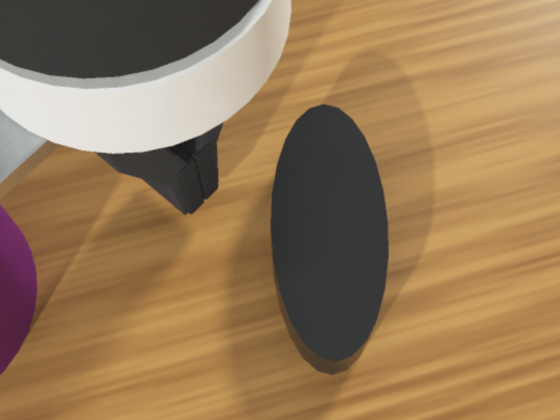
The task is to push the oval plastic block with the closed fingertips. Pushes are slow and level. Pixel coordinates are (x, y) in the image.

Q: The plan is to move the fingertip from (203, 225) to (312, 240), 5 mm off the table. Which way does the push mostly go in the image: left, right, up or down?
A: right

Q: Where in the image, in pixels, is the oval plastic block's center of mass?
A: (327, 236)

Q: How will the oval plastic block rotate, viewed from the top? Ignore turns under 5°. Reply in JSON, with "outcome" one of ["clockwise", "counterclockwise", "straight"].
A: {"outcome": "straight"}
